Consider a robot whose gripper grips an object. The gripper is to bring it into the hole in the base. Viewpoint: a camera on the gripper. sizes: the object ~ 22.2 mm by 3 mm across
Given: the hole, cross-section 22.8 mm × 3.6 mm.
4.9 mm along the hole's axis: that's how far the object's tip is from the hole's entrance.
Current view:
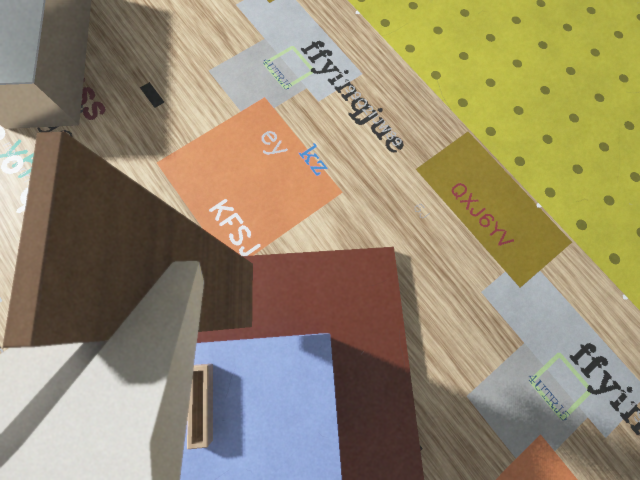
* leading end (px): (248, 294)
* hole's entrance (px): (197, 406)
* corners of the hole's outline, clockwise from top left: (192, 371), (203, 370), (202, 443), (191, 444)
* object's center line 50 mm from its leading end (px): (194, 279)
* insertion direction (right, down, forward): [-0.05, 0.25, 0.97]
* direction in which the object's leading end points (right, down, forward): [0.04, 0.22, 0.97]
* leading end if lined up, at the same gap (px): (193, 409)
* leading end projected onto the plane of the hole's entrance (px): (250, 296)
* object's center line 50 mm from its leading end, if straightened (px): (214, 271)
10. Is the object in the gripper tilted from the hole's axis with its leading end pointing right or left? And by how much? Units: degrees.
right, 5 degrees
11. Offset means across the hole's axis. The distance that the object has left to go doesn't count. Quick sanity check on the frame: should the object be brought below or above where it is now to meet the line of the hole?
Below
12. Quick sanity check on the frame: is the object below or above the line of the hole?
Above
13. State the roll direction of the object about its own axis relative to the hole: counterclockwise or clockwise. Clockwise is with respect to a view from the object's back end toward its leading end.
clockwise
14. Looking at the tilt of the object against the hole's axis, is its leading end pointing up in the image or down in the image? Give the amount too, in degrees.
up, 2 degrees
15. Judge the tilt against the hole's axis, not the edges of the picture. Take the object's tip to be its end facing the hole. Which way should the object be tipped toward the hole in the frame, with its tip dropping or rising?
dropping
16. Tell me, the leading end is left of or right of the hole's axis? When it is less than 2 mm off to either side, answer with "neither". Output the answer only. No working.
right
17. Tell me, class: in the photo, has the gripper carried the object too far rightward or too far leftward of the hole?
It has carried it too far rightward.
